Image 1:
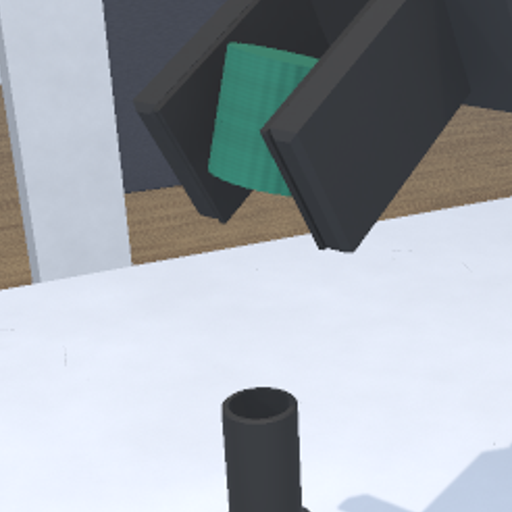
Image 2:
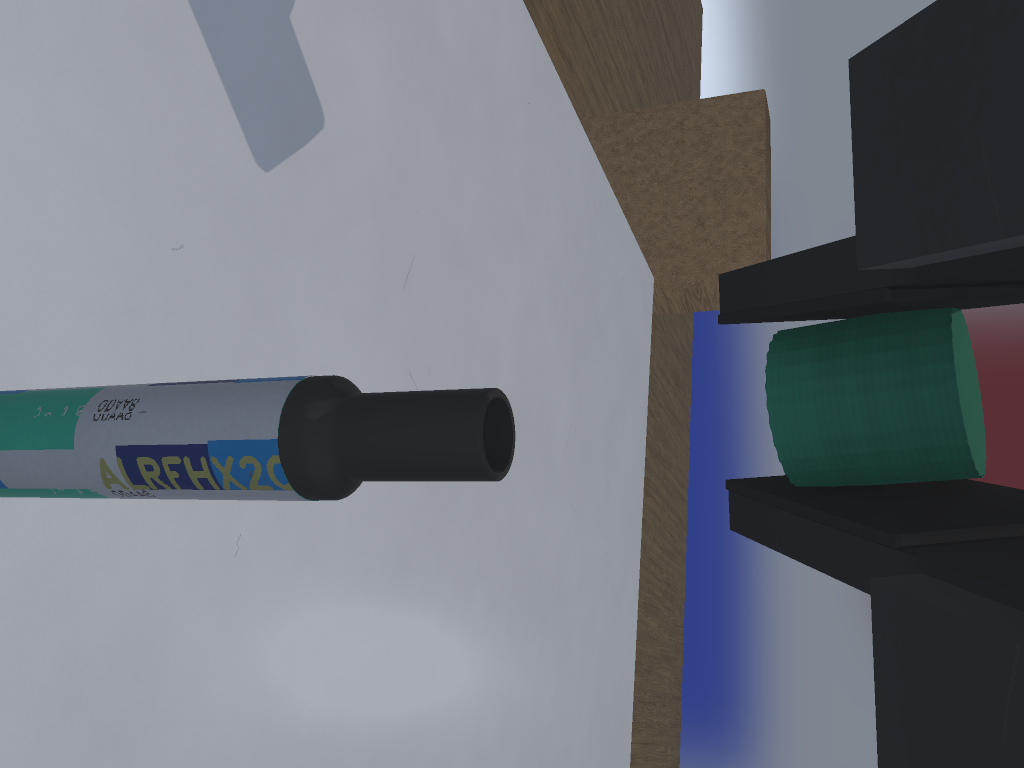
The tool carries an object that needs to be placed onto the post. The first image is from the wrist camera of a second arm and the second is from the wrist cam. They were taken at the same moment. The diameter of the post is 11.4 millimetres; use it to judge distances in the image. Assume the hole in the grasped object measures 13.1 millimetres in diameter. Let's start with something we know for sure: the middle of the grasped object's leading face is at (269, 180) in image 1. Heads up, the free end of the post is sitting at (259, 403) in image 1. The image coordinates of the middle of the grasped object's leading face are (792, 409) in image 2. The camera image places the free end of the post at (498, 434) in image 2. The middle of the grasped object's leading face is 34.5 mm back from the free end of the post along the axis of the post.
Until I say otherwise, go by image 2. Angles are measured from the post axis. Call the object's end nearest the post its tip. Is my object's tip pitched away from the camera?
Yes.
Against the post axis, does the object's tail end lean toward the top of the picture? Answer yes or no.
Yes
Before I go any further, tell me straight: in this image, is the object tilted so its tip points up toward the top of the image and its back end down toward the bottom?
No
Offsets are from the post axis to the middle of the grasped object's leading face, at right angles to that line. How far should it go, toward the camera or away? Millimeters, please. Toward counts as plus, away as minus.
-2.4 mm
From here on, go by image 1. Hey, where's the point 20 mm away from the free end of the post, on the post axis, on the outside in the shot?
(252, 280)
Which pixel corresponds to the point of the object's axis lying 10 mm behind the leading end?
(282, 108)
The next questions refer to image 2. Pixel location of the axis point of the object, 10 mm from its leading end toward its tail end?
(894, 397)
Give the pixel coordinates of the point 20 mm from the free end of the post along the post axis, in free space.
(661, 431)
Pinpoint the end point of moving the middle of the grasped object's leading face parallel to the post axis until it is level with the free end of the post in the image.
(490, 417)
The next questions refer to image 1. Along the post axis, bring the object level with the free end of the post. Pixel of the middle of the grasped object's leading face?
(281, 402)
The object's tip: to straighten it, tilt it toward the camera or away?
Away, by 5°.
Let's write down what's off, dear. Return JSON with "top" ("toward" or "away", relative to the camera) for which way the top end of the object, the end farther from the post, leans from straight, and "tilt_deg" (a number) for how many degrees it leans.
{"top": "away", "tilt_deg": 5}
